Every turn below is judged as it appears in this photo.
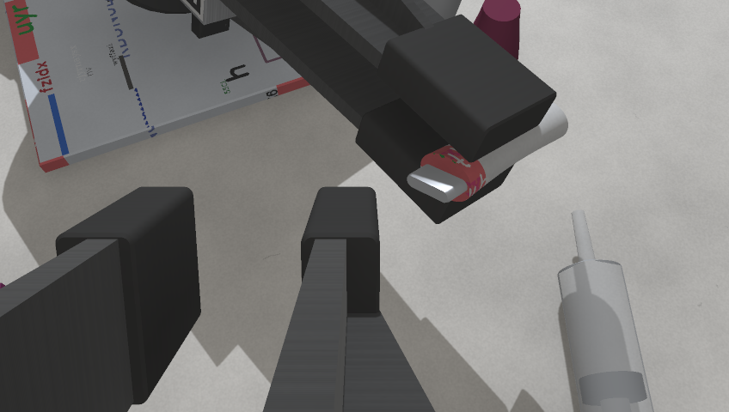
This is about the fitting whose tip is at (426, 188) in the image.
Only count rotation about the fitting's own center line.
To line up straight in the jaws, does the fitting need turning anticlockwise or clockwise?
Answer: Clockwise

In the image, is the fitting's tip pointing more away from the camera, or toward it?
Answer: Toward
